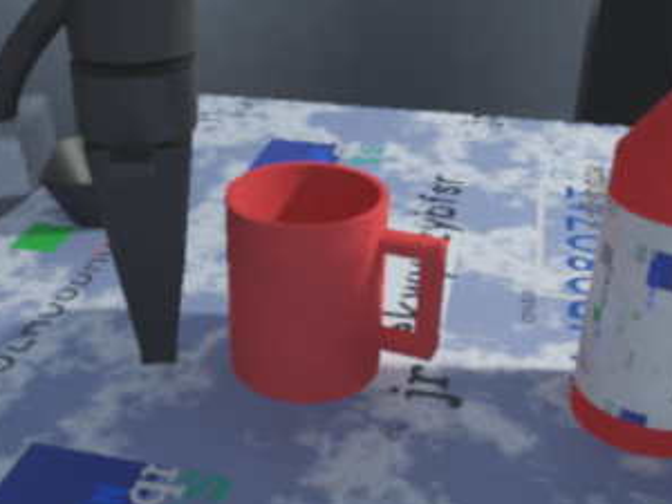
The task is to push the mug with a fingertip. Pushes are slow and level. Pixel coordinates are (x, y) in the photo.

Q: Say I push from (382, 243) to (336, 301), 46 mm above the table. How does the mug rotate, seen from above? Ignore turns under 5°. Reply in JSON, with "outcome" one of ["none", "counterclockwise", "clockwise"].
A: {"outcome": "clockwise"}
